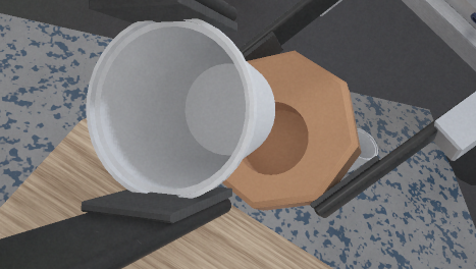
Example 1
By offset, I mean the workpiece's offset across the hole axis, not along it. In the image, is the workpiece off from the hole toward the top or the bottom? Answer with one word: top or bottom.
bottom
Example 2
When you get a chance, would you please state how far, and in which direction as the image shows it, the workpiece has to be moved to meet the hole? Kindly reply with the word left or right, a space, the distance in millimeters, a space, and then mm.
left 3.1 mm
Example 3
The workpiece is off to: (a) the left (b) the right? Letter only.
b
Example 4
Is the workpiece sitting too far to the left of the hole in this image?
No
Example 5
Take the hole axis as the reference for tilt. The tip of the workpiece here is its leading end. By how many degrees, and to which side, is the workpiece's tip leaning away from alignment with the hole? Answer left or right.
2 degrees, right
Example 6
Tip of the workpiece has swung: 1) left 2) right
2
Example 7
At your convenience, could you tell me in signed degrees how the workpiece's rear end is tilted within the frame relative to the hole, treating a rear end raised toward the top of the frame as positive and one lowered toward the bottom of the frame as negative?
-13°
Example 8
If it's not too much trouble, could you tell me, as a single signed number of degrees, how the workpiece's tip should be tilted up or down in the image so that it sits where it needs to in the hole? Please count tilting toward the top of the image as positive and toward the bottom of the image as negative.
-13°
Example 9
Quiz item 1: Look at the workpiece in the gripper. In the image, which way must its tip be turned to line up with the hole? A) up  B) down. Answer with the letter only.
B
